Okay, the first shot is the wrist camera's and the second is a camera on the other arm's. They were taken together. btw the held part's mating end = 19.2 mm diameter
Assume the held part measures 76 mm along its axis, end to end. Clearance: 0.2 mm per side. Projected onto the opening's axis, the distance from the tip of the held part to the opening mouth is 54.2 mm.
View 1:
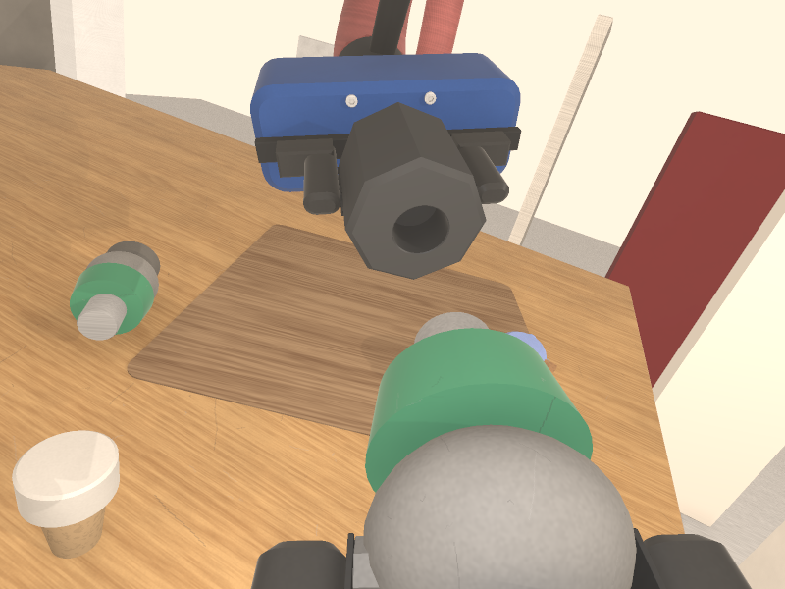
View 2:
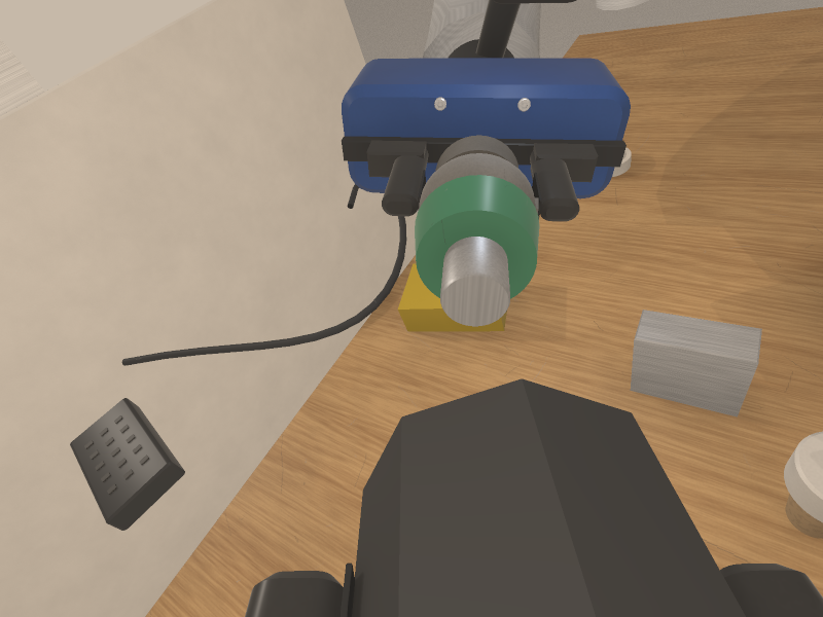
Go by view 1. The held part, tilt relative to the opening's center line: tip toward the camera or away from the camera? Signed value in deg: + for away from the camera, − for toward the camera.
11

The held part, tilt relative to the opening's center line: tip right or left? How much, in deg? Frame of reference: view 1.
4 degrees right

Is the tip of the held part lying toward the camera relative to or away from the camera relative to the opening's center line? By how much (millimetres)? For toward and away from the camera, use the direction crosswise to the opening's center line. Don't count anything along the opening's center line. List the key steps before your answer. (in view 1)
View 1: tip at (452, 342), opening at (421, 231)
View 2: tip at (474, 302), opening at (497, 481)
Let g be the gap along the axis, d the offset away from view 1's camera, and s the offset to the right in view 1
s ≈ -1.1 mm
In view 1 it looks 28.3 mm out along the axis: 0.59 g + 0.81 d = 28.3
In view 2 it looks 45.8 mm out along the axis: 0.81 g - 0.51 d + 0.29 s = 45.8
Solving: g = 54.1 mm, d = -4.5 mm
Answer: 4.5 mm toward
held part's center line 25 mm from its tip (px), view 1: (468, 421)
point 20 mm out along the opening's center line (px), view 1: (432, 267)
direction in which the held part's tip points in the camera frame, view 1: [-0.02, -0.55, 0.84]
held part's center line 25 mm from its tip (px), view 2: (475, 250)
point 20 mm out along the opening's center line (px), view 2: (482, 402)
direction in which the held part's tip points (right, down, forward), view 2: [-0.11, 0.67, -0.74]
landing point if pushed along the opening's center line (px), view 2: (512, 466)
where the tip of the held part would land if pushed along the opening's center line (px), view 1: (414, 221)

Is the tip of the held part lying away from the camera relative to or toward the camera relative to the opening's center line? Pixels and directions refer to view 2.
toward

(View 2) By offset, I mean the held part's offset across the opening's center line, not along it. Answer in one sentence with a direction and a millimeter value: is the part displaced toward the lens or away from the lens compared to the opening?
It is displaced 3.3 mm toward the lens.
